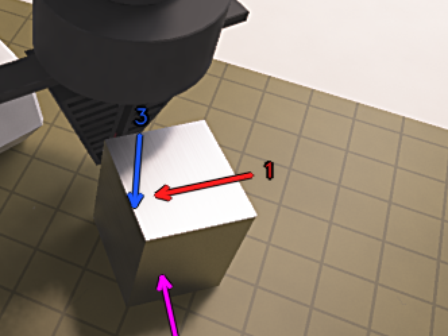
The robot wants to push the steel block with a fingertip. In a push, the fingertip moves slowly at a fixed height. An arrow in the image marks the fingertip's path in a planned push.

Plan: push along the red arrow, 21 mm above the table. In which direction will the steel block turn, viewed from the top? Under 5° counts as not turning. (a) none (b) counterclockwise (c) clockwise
b
